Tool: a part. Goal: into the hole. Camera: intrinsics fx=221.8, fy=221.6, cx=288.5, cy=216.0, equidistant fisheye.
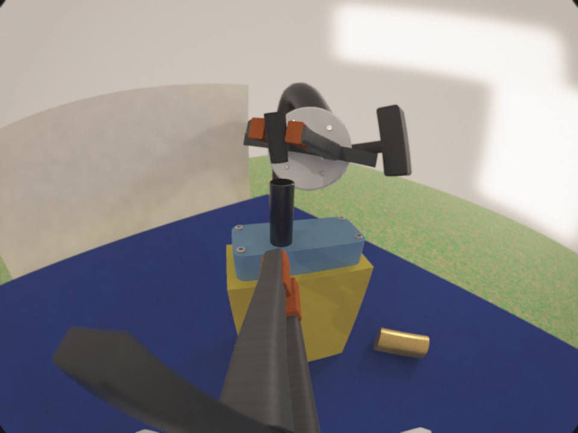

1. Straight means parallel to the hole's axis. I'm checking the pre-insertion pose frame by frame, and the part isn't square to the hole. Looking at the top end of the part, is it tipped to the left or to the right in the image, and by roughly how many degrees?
To the left, about 7°

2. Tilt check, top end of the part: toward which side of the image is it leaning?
Left

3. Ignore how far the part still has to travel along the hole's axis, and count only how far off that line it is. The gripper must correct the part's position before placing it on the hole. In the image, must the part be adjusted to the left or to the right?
To the right

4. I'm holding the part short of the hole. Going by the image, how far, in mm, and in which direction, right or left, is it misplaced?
1.7 mm, left
